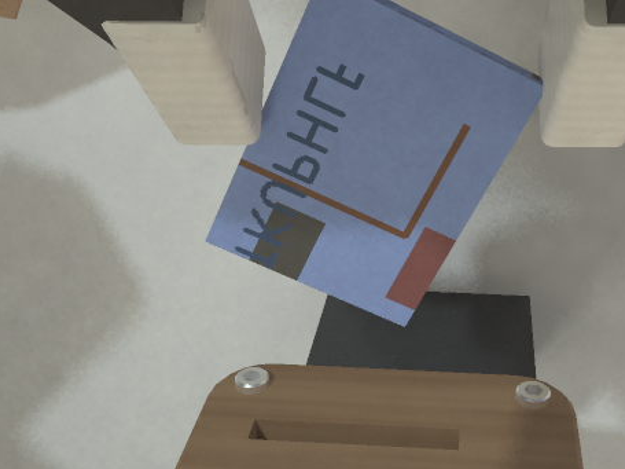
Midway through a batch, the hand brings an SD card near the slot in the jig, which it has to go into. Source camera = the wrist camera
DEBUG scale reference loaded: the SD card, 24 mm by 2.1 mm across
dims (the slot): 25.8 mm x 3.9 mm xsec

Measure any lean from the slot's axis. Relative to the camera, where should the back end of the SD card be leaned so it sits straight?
Away from the camera
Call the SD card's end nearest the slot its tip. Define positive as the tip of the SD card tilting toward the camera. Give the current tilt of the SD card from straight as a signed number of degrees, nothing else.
-5
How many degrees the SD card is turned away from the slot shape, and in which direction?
2° counterclockwise
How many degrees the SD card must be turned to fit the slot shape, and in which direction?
2° clockwise
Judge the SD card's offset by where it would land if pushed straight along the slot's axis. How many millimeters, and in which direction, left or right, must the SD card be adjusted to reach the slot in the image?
5 mm, right
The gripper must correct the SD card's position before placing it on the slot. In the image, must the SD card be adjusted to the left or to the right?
To the right
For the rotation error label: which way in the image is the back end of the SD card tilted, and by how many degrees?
Right, 25°
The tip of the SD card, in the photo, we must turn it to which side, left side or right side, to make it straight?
right
